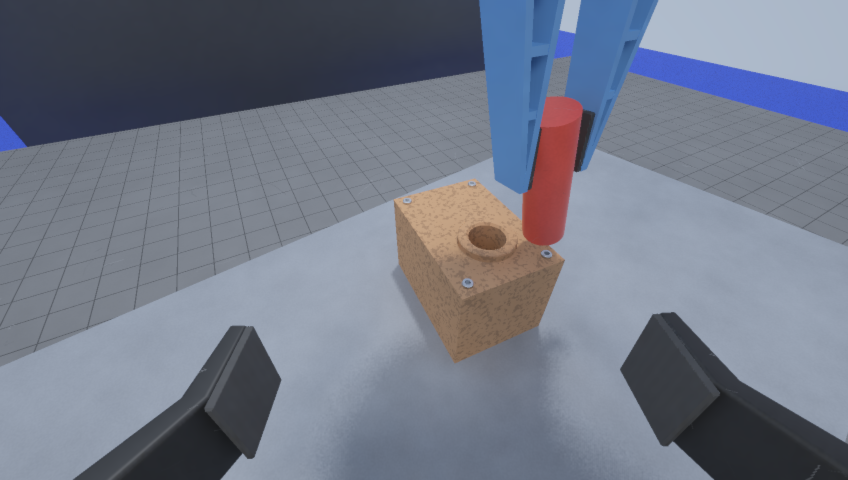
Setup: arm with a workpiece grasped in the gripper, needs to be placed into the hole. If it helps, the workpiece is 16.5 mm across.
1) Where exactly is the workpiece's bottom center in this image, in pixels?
(542, 230)
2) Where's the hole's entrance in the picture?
(487, 235)
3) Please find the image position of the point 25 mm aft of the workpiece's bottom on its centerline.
(546, 184)
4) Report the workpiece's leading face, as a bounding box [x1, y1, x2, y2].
[522, 215, 564, 245]
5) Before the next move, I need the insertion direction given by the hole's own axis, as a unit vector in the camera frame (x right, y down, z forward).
[0.00, 0.75, 0.67]
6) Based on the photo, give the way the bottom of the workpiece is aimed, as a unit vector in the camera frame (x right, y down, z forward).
[0.22, 0.63, 0.74]
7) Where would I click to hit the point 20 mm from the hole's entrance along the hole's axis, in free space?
(493, 197)
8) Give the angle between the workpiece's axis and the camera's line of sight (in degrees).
41
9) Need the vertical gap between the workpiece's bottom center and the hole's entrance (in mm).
7.3
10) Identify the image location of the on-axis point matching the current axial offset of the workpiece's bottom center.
(489, 222)
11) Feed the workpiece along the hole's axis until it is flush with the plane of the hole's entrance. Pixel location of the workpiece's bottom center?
(538, 243)
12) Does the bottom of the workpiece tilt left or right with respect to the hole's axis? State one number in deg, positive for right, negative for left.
+9
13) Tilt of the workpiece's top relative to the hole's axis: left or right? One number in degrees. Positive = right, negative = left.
-9
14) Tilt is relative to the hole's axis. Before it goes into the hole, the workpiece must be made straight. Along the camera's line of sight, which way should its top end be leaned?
Away from the camera
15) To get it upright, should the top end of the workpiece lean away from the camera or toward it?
away
